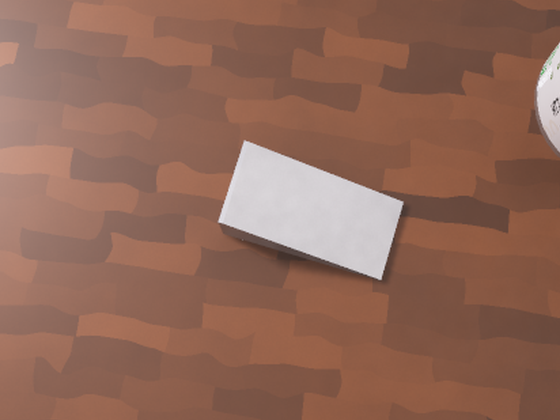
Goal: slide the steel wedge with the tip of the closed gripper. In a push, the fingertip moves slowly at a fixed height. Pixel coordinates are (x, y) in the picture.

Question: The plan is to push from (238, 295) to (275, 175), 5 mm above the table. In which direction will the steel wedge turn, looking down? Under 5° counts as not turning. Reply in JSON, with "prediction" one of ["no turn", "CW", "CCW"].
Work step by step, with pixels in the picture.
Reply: In the picture, it goes mostly up.
The center of mass is at (292, 208).
The push's line passes left of the center of mass.
Pushing up, left of the center of mass, turns it clockwise.
Answer: {"prediction": "CW"}
